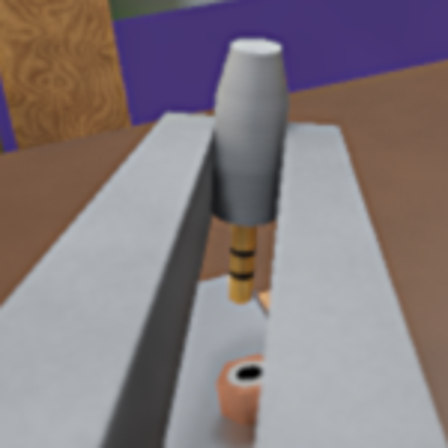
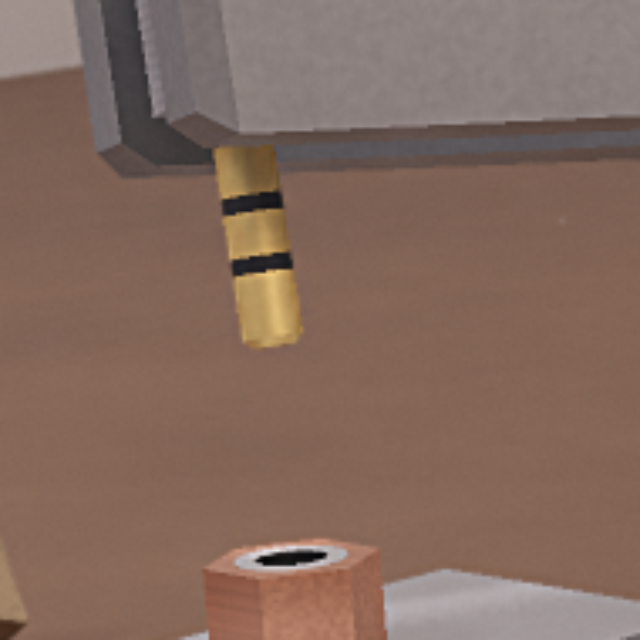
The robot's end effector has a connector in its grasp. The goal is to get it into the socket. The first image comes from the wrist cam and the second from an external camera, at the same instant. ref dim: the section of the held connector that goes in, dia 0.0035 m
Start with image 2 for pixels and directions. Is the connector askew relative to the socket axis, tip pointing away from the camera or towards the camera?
towards
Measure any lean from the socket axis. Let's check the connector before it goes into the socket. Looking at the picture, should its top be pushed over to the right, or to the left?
Right
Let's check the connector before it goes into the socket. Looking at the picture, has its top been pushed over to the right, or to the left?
Left
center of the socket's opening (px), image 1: [249, 373]
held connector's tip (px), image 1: [240, 300]
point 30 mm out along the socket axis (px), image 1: [220, 187]
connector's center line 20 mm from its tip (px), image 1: [248, 170]
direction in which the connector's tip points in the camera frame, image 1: [-0.08, 0.92, 0.39]
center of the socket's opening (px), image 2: [291, 558]
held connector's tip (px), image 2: [274, 346]
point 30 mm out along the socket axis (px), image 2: [246, 40]
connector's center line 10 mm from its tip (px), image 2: [247, 173]
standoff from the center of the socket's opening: 12.4 mm
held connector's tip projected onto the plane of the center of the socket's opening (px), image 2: [292, 557]
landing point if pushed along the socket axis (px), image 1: [251, 373]
